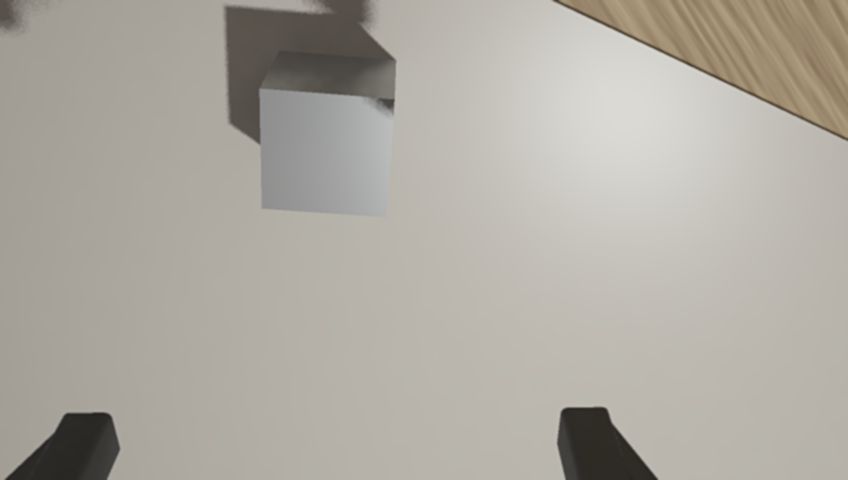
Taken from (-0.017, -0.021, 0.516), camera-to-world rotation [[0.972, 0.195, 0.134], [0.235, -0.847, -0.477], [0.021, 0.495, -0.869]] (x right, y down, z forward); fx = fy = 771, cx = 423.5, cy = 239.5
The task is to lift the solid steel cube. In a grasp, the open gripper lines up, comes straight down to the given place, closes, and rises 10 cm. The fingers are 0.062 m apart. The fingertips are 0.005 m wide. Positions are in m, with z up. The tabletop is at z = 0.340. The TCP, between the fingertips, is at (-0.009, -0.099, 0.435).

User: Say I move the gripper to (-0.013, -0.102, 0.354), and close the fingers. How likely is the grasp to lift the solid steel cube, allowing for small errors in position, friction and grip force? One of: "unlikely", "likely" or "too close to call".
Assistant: too close to call
